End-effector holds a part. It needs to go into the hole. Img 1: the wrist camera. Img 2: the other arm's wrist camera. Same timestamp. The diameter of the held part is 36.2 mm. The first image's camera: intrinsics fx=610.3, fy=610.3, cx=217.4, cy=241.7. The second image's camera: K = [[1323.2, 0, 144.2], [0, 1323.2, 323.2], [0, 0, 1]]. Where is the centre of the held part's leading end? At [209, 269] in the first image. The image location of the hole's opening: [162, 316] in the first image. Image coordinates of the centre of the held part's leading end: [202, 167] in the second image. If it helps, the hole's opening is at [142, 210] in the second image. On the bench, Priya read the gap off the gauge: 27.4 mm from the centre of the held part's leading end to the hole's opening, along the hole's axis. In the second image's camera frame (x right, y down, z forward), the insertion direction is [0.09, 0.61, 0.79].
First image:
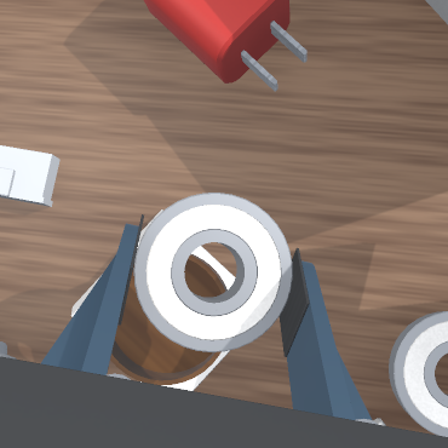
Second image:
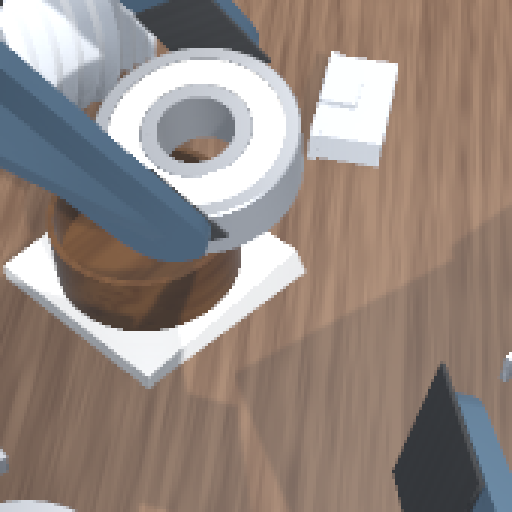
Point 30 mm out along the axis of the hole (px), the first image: [146, 328]
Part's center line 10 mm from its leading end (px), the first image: [213, 272]
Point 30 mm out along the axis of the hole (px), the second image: [127, 102]
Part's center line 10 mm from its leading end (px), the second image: [196, 134]
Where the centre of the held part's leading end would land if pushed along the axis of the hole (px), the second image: [210, 265]
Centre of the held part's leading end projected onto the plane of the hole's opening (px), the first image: [214, 267]

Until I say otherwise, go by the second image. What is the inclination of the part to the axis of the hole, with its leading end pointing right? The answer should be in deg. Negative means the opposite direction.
4

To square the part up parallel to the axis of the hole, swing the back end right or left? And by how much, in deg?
Right, 4 degrees

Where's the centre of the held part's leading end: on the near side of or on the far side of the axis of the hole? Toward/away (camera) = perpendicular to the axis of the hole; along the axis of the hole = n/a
Near side

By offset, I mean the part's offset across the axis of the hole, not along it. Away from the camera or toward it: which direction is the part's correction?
Away from the camera.

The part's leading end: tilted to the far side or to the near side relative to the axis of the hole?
Far side

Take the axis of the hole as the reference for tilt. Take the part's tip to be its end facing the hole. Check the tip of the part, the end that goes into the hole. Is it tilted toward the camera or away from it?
Away from it
